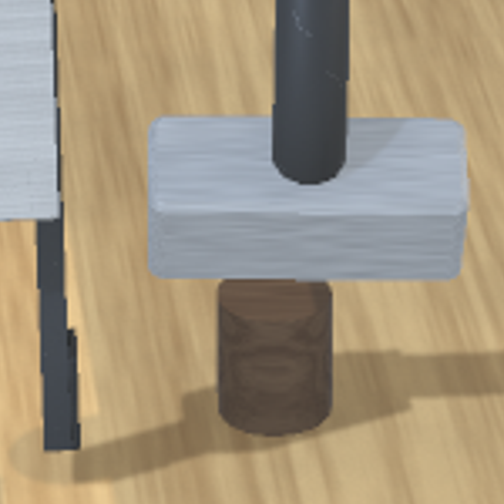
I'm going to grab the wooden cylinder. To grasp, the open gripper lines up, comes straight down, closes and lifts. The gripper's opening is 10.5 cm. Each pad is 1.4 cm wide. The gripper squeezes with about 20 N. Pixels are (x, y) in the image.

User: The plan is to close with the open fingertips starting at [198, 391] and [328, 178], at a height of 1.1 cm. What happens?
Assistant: A finger catches its edge, and pushes it aside.
